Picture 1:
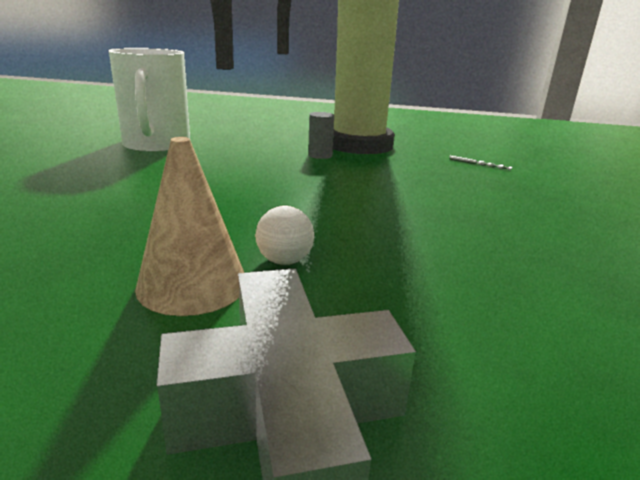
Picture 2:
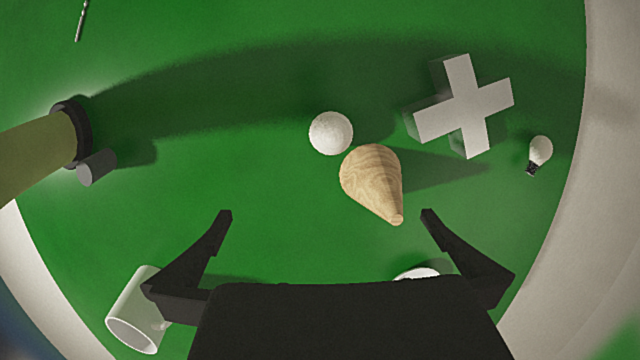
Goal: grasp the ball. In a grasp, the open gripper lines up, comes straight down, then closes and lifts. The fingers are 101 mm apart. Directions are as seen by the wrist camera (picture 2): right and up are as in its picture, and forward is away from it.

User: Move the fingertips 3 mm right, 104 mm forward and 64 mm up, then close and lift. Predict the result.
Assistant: It's held firmly, and lifts cleanly.

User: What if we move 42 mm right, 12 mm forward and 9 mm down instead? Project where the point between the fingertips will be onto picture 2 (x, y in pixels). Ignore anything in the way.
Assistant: [400, 226]

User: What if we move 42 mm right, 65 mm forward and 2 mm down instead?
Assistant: [380, 206]

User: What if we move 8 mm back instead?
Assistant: [329, 218]

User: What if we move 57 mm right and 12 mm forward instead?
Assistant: [423, 211]
